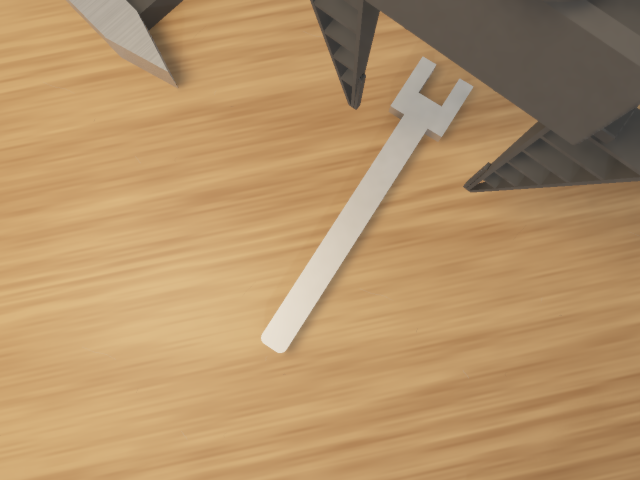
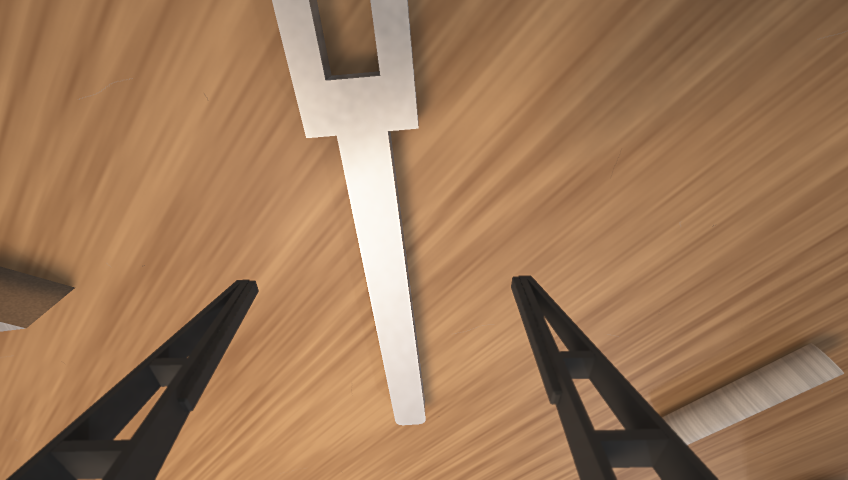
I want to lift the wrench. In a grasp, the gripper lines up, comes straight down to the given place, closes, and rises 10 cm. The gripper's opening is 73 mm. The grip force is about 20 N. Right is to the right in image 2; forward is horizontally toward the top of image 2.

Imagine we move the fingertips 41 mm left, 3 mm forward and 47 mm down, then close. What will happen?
A finger hits the wrench on the way in.
